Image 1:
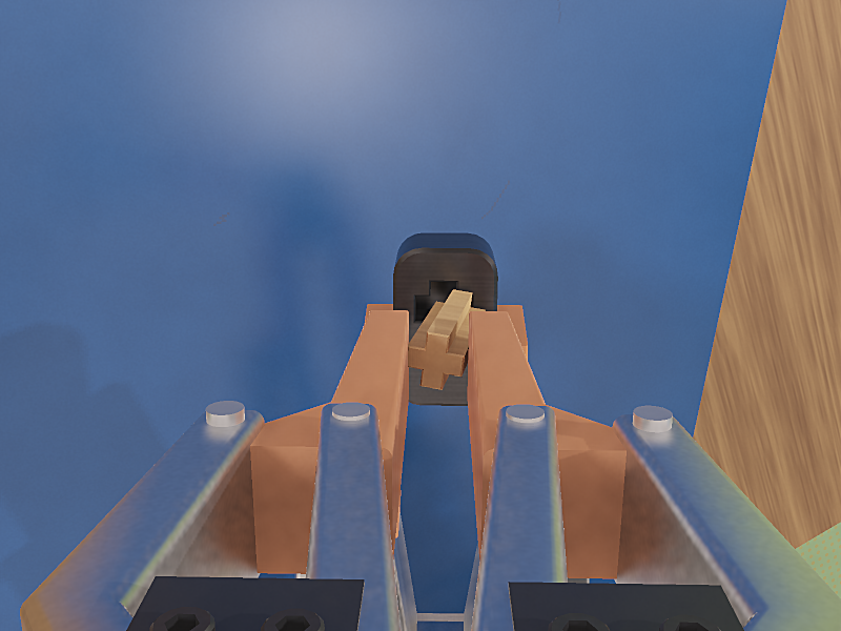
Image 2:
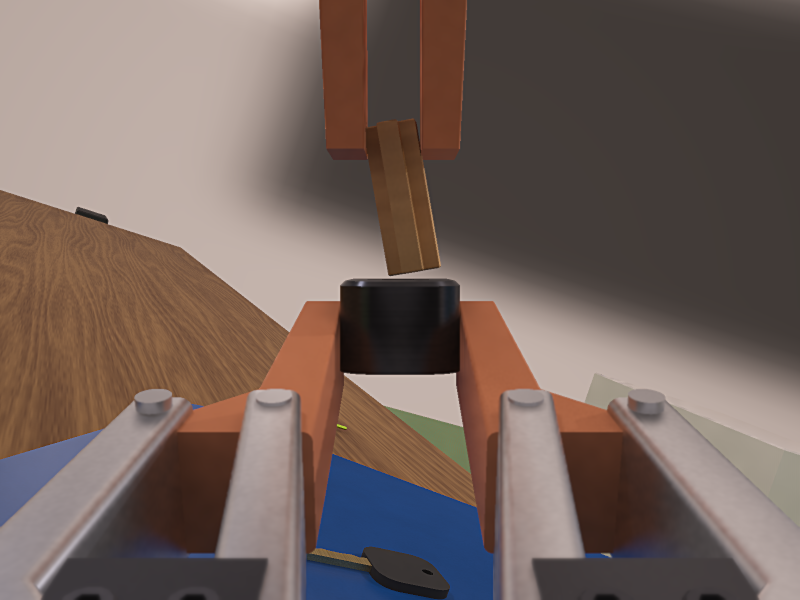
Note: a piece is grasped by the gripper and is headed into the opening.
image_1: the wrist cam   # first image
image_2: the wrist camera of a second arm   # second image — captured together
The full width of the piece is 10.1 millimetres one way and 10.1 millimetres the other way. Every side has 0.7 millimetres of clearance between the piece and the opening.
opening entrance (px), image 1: (443, 309)
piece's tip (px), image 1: (459, 314)
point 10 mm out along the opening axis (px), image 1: (443, 324)
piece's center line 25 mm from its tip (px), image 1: (438, 354)
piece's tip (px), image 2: (415, 271)
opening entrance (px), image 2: (398, 279)
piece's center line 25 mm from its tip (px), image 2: (393, 144)
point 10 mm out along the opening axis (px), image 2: (398, 228)
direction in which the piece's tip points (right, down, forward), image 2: [0.17, 0.98, 0.04]
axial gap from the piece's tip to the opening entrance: 1.5 mm
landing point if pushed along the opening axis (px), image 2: (415, 279)
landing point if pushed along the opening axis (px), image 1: (459, 312)

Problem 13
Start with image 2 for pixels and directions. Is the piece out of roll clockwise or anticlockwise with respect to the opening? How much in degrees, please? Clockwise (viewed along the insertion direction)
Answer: clockwise, 7°

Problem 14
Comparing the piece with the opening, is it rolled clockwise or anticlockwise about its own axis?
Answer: clockwise

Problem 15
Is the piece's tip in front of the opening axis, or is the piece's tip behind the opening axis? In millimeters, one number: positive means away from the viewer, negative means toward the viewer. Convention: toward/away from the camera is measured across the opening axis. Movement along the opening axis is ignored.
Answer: -0.6

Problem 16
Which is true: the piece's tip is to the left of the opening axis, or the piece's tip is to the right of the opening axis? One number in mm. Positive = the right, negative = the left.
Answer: 3.3

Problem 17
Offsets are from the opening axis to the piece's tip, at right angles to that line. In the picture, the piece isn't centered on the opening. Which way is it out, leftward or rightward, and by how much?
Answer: Rightward, 3.3 mm

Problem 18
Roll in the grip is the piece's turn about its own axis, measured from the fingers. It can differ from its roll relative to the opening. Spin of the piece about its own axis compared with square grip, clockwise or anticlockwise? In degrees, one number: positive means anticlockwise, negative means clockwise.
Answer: -7

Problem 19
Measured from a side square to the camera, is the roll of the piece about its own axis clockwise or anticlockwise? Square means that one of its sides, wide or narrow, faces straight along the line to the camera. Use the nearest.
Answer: clockwise

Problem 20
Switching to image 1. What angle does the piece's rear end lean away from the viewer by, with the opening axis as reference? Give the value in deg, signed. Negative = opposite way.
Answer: -1

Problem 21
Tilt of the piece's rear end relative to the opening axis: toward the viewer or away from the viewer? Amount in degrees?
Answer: toward, 1°

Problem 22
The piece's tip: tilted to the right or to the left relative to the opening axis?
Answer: right

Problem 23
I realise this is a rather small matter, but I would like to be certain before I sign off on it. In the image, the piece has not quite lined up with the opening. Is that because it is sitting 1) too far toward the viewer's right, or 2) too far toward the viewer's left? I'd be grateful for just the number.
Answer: 1
